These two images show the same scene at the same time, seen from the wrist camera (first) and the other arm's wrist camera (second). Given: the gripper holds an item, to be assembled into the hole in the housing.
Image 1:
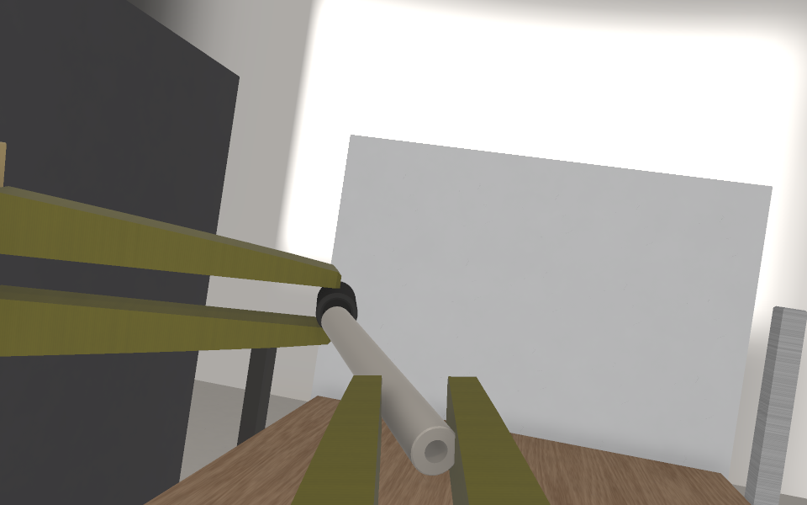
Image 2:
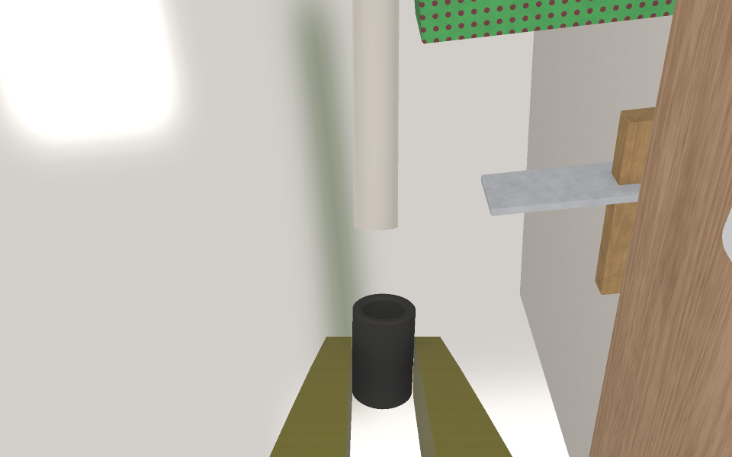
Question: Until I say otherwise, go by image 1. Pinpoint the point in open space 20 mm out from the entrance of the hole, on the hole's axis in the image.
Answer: x=337, y=328
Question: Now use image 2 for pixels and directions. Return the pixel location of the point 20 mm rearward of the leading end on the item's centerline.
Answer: x=375, y=136
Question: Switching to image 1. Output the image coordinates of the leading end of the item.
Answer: x=336, y=321
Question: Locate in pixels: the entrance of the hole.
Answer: x=336, y=313
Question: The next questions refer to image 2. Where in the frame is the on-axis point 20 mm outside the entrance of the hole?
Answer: x=386, y=228
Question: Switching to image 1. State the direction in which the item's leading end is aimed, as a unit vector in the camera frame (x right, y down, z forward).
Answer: [-0.28, -0.15, 0.95]
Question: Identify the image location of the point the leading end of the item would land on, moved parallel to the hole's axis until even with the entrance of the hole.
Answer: x=335, y=307
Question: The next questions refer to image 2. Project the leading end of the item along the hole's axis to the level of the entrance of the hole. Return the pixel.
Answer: x=374, y=308
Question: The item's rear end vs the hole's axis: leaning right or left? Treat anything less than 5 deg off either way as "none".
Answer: none
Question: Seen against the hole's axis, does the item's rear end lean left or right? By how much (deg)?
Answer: 1 deg left
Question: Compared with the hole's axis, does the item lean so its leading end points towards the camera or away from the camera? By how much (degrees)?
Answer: 10 deg towards
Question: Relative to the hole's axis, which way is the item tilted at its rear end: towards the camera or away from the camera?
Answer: Away
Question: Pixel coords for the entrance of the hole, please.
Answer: x=384, y=307
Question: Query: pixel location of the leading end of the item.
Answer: x=375, y=226
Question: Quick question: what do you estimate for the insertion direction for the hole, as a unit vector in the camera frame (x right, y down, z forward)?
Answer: [-0.01, 0.93, 0.36]
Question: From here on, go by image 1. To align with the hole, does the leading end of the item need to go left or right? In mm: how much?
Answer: 0.3 mm right
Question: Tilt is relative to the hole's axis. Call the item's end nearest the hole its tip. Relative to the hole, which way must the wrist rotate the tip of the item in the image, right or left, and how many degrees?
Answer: Right, 10 degrees
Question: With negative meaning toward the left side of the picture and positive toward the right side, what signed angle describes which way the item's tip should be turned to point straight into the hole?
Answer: +10°
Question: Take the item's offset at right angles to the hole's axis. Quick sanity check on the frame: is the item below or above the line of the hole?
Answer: Above
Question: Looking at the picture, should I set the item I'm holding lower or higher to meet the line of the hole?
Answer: lower
